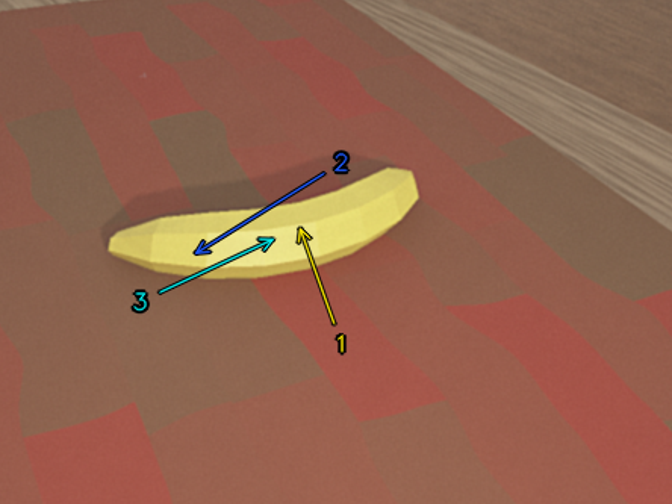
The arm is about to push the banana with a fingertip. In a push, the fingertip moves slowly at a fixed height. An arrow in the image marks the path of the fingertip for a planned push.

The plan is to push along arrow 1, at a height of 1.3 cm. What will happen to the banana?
It slides along with almost no turn.

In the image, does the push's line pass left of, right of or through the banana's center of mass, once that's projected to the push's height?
Through it

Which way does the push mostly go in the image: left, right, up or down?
up

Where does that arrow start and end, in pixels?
From [334, 323] to [300, 229]
